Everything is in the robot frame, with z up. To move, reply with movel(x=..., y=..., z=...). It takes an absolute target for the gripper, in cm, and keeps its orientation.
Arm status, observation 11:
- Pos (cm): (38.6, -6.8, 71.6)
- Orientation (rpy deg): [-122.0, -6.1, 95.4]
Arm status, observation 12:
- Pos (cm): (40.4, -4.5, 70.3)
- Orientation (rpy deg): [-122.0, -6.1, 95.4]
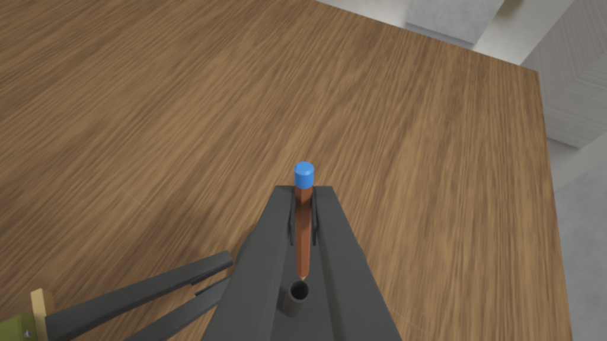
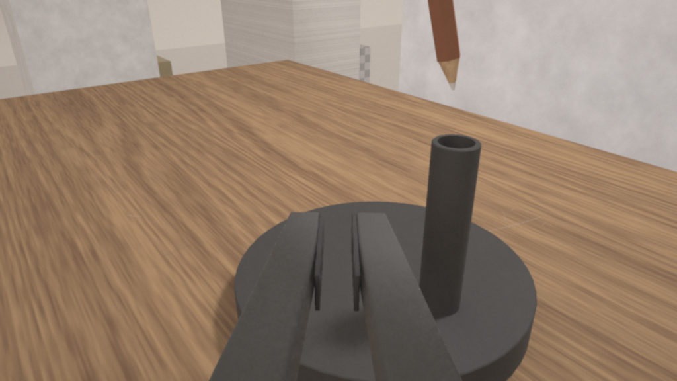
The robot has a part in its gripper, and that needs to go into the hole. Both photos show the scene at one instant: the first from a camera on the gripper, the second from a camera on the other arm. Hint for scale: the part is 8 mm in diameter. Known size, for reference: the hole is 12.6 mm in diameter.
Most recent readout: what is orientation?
[-122.0, -6.1, 95.4]
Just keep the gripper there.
movel(x=40.4, y=-4.5, z=70.3)
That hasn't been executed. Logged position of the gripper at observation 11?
(38.6, -6.8, 71.6)
